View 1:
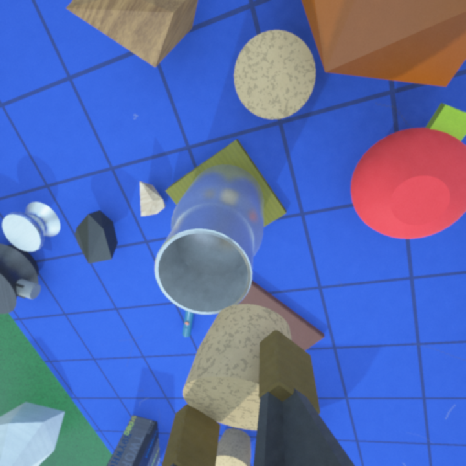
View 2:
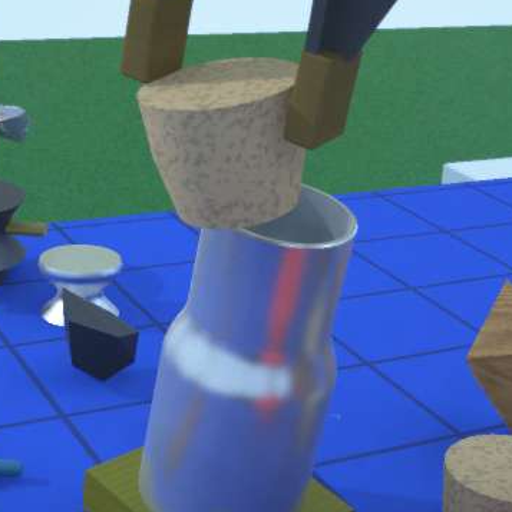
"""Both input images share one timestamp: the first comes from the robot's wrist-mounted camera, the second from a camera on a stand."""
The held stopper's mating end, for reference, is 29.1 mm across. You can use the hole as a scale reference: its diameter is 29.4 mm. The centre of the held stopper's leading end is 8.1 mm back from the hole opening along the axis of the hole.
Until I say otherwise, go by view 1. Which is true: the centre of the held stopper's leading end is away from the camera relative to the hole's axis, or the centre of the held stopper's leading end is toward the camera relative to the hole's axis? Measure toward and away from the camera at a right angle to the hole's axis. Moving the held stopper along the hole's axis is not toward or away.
Away
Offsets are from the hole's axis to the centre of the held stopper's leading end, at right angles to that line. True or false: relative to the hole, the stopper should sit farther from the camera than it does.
False
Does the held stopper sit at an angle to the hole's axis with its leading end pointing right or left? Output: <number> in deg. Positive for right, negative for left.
3.6
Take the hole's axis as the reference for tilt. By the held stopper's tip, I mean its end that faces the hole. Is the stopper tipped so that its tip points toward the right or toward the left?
Its tip points toward the right.
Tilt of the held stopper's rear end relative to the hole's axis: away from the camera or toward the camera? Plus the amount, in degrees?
Away, 18.5°
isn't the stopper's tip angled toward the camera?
yes
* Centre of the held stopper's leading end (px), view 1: (252, 327)
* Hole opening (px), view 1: (202, 274)
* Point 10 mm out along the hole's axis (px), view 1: (197, 291)
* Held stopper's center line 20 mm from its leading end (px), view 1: (241, 390)
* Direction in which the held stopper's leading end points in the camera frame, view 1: [0.18, -0.65, 0.74]
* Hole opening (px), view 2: (283, 209)
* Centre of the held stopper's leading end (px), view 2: (238, 204)
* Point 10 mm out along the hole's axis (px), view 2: (292, 166)
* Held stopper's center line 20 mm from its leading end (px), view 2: (223, 105)
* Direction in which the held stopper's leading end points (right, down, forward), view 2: [0.13, 0.89, 0.43]
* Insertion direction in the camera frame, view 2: [-0.19, 0.86, 0.47]
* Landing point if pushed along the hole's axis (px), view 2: (231, 241)
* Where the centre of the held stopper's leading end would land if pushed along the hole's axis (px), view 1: (253, 311)
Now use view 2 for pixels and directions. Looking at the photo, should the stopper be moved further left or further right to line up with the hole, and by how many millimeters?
Further right, 9 mm
